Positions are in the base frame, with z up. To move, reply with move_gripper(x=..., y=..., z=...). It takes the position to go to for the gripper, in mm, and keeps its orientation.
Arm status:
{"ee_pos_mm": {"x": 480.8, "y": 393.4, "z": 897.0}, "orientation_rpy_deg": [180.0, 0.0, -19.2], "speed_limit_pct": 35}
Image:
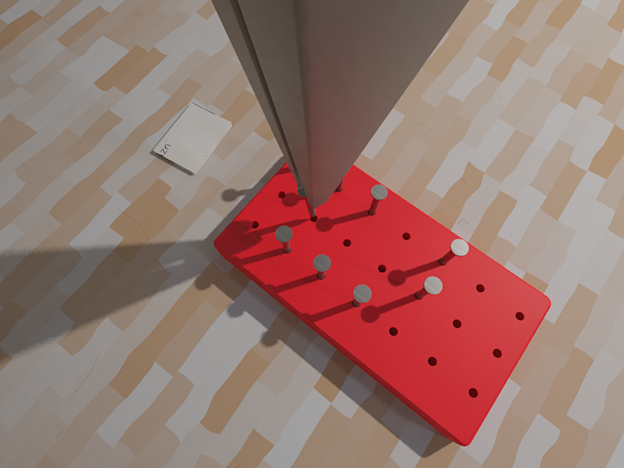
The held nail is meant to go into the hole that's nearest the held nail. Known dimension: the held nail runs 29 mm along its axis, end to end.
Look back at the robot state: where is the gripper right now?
{"x": 480.8, "y": 393.4, "z": 897.0}
